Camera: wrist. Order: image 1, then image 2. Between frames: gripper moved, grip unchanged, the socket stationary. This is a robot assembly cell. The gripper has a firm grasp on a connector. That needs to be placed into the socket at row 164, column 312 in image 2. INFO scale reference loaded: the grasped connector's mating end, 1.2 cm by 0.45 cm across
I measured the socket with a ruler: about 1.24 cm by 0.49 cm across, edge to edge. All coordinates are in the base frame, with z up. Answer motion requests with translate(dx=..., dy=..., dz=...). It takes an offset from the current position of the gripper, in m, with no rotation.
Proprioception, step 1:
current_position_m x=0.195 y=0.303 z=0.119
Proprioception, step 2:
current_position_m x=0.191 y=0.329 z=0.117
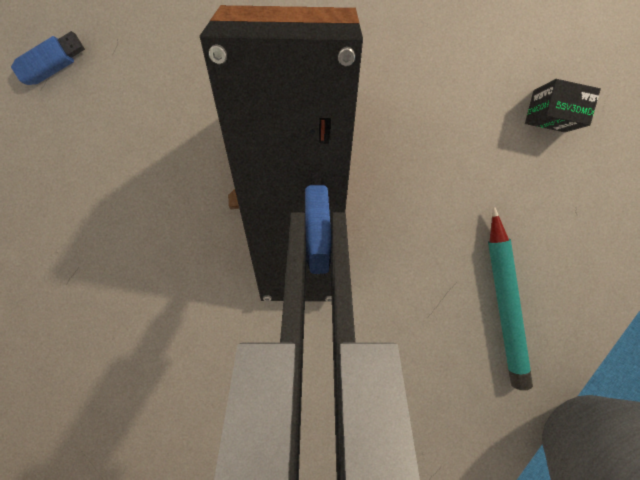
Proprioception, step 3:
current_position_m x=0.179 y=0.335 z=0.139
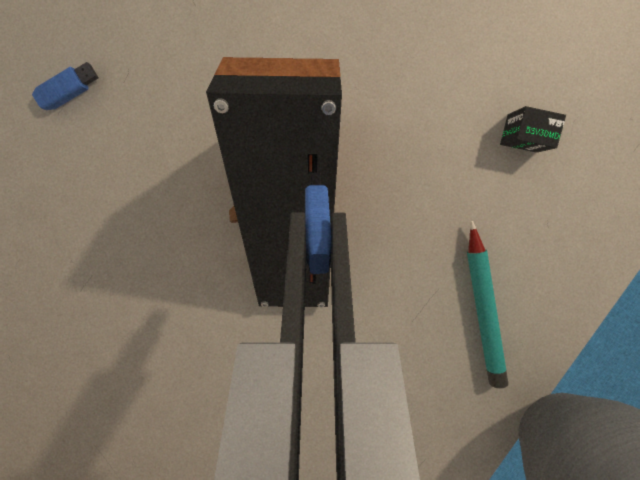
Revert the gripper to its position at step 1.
translate(dx=0.016, dy=-0.032, dz=-0.020)
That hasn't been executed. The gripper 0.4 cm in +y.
translate(dx=0.000, dy=0.004, dz=0.000)
